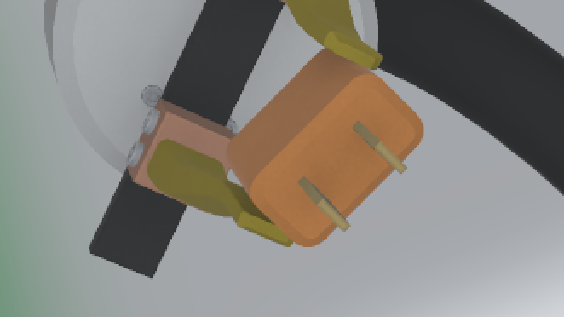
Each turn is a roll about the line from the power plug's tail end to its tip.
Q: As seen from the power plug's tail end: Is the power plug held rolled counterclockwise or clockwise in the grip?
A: Counterclockwise
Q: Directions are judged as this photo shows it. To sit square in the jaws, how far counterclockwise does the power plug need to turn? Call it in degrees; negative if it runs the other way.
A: 19.7
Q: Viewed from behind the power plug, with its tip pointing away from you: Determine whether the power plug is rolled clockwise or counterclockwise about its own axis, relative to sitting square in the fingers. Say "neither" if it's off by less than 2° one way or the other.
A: Counterclockwise
